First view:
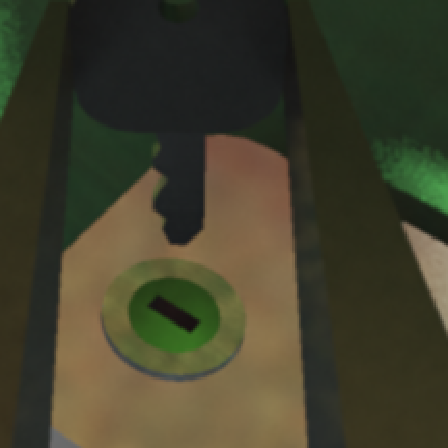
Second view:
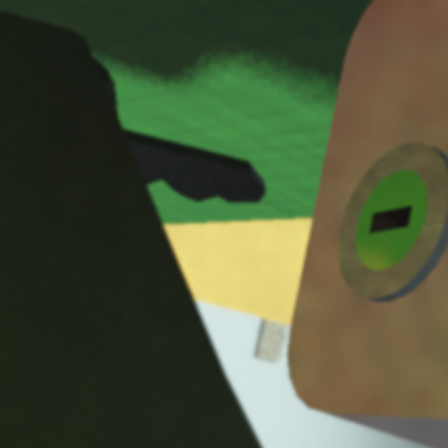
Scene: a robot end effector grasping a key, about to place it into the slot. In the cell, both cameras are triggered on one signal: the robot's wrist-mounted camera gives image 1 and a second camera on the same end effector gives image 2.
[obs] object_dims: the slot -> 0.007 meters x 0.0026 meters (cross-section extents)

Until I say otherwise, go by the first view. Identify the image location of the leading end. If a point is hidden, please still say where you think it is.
(178, 239)
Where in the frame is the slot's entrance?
(174, 314)
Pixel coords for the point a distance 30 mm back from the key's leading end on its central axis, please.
(178, 52)
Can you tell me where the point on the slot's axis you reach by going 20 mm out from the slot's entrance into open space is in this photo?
(192, 211)
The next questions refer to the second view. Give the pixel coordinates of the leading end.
(261, 191)
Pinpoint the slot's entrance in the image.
(390, 219)
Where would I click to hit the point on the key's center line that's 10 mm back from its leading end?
(178, 171)
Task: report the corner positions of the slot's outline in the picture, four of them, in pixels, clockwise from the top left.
(373, 213), (412, 205), (408, 227), (369, 234)
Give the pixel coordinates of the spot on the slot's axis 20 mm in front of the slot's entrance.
(241, 164)
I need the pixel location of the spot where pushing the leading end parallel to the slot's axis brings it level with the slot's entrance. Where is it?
(386, 238)
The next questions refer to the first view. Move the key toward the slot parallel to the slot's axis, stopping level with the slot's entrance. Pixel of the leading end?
(163, 324)
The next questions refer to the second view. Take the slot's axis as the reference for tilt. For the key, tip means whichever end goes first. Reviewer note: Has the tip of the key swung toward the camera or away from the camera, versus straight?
The tip has swung 3° toward the camera.
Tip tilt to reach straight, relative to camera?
3° away from the camera.
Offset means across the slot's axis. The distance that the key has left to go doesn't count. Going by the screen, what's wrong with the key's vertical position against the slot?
It's low
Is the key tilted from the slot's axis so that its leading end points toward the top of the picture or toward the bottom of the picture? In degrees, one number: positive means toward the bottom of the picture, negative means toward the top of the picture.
-6
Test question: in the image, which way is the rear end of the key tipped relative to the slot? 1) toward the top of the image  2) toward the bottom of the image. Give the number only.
2
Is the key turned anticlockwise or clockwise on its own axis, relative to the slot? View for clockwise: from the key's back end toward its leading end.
Anticlockwise
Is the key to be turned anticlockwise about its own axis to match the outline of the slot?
No
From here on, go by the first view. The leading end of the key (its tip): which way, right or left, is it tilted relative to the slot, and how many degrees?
Right, 6°
